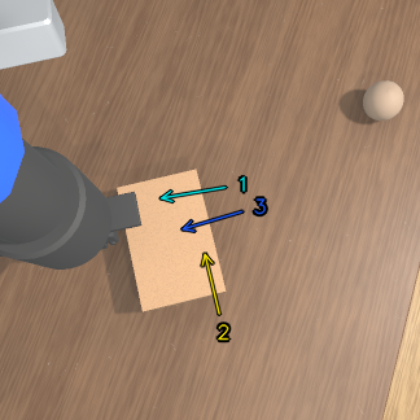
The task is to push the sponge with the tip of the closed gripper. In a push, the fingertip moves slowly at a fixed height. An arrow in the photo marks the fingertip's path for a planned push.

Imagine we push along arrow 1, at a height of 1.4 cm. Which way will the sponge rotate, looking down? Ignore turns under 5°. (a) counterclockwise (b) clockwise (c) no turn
a
